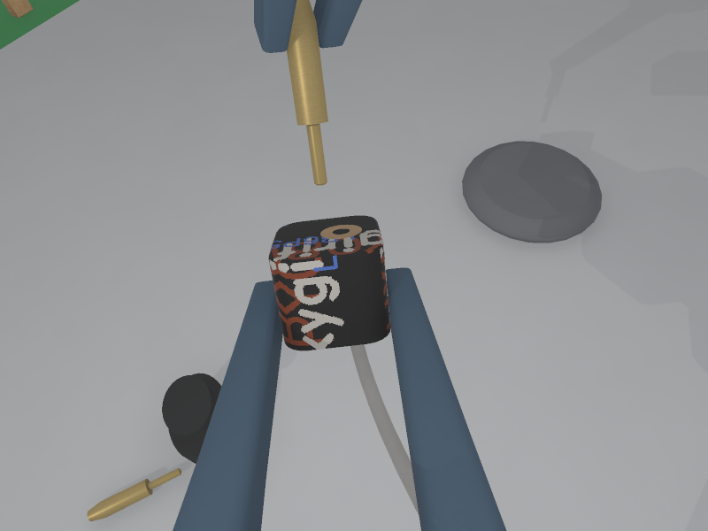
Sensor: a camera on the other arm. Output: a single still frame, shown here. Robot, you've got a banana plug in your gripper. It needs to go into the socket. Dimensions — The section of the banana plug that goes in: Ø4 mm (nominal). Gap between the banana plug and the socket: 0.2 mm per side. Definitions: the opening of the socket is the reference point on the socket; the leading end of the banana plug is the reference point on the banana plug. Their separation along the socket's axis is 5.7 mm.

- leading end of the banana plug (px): [321, 184]
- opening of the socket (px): [341, 231]
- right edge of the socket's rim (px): [349, 230]
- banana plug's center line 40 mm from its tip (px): [301, 38]
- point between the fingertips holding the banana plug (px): [299, 37]
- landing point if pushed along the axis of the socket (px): [323, 202]

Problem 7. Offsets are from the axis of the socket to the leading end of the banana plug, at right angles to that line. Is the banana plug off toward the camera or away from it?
away

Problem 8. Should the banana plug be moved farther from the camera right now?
No
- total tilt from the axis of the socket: 0 degrees
